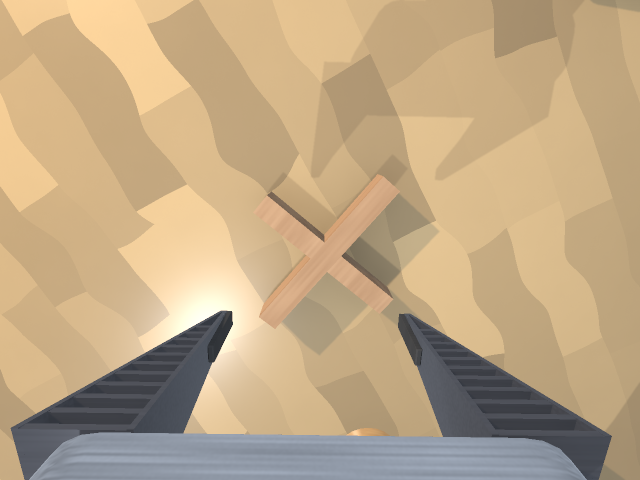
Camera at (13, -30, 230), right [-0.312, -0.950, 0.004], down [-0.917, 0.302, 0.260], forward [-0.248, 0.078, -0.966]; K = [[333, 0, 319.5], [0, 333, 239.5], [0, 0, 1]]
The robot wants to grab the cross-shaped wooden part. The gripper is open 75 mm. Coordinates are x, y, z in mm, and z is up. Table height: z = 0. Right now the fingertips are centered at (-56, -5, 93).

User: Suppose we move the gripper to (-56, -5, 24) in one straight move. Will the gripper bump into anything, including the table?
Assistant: No

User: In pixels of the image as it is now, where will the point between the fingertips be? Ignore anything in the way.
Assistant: (316, 267)

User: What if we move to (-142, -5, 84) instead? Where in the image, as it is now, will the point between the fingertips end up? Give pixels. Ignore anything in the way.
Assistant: (365, 445)

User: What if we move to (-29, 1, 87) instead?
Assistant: (284, 264)

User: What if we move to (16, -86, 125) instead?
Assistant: (500, 78)

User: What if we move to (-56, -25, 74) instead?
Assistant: (352, 289)
